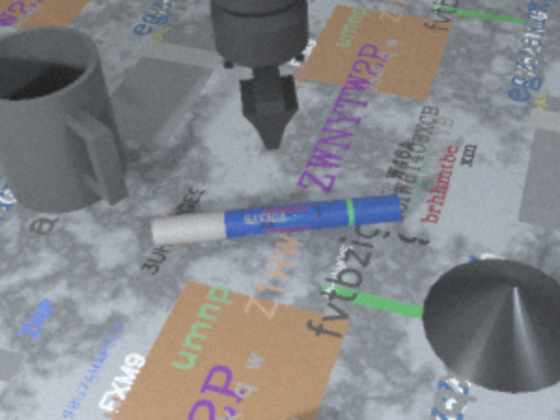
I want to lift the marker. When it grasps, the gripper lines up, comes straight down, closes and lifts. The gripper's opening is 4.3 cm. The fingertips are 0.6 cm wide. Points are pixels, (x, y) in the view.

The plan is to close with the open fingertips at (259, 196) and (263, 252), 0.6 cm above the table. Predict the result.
It's held firmly, and lifts cleanly.
